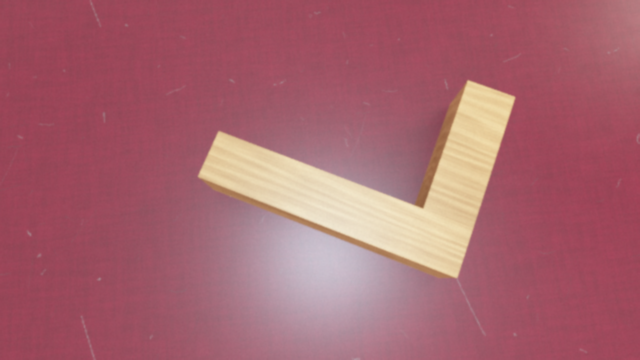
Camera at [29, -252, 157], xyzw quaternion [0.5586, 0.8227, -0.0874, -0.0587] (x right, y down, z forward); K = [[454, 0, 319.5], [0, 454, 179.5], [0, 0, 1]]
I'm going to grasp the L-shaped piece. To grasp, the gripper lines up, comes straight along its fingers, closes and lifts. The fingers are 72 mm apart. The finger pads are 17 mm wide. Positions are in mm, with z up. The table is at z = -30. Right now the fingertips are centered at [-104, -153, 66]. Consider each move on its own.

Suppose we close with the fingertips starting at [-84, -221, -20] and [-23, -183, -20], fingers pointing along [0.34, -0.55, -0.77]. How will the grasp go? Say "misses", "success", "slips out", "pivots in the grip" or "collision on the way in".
slips out

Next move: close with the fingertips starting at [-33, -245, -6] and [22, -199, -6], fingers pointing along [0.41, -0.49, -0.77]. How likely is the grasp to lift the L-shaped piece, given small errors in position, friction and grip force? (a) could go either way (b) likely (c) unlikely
a

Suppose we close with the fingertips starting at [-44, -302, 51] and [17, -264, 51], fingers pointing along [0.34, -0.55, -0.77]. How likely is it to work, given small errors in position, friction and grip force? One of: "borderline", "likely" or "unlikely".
unlikely

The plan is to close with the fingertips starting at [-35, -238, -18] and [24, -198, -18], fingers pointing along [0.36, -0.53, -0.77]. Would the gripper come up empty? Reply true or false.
true
